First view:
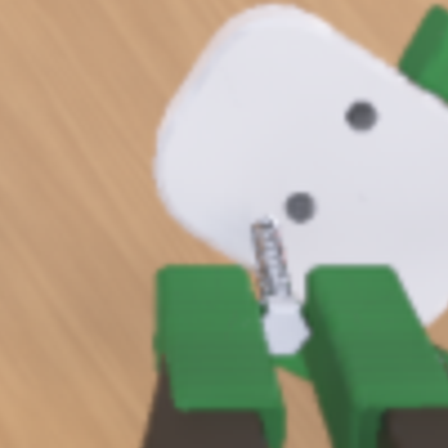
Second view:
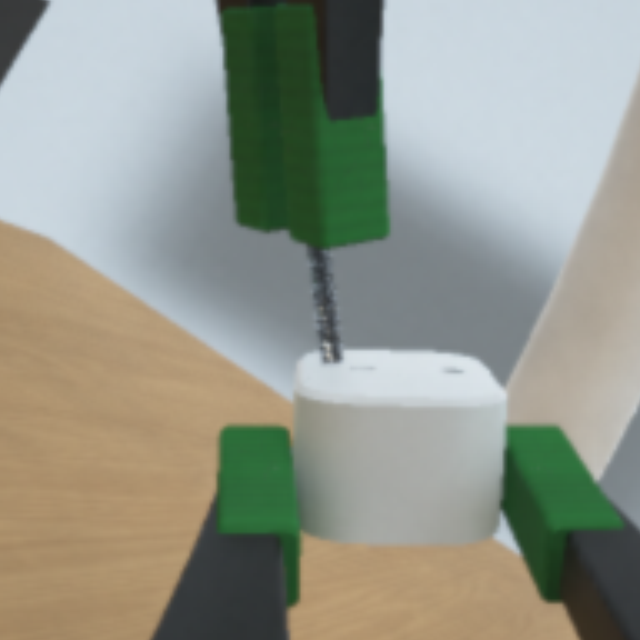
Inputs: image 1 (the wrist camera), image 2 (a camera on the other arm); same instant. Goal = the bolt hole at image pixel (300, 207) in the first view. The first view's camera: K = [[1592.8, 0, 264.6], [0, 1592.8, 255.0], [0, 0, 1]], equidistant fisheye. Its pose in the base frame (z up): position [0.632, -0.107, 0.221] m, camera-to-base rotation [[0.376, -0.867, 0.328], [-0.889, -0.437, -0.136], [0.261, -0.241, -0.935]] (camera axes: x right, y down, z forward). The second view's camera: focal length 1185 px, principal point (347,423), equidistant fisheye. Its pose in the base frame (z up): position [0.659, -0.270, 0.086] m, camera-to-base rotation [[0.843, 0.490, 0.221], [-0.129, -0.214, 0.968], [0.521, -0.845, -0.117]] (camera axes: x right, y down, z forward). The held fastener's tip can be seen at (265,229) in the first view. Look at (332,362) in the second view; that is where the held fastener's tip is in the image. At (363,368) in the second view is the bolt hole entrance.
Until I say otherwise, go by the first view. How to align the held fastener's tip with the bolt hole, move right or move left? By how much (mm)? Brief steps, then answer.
Tip at (265,229), bolt hole at (300,207)
Gap along the axis ≈ 0.4 mm
Pushed straight in, it lands at (265,228)
Its miss has a component of 35.7 px left
Scale that way ≈ 10.09 px/mm
Offset = 35.7 / 10.09 = 3.5 mm
Answer: right, 3.5 mm
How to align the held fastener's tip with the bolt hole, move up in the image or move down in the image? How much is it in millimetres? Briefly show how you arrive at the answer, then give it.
Tip at (265,229), bolt hole at (300,207)
Gap along the axis ≈ 0.4 mm
Pushed straight in, it lands at (265,228)
Its miss has a component of 20.5 px down in the image
Scale that way ≈ 9.9 px/mm
Offset = 20.5 / 9.9 = 2.1 mm
Answer: up, 2.1 mm
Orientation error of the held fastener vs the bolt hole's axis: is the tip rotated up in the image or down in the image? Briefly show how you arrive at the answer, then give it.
Tip at (265,229)
20 mm back along its center line: (280,320)
If it were straight, that would be at (274,277)
The difference has a component of 44.6 px down in the image
At about 11.12 px/mm, that's 44.6 / 11.12 = 4.0 mm
Its back end leans asin(4.0 / 20) = 12° that way, so its tip points up in the image
Answer: up
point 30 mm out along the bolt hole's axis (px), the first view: (323,280)
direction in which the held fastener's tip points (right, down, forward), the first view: [-0.07, -0.42, 0.91]
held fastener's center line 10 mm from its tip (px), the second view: (322,283)
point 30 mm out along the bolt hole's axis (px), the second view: (371,120)
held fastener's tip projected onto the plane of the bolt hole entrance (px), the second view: (332,365)
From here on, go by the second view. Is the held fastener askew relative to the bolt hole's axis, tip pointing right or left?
right
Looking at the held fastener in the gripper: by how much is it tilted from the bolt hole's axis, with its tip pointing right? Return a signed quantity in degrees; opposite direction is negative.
9
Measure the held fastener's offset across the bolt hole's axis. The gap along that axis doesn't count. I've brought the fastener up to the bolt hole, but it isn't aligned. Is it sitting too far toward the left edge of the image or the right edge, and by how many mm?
The left edge, 3.7 mm
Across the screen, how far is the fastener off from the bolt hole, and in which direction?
3.7 mm to the left
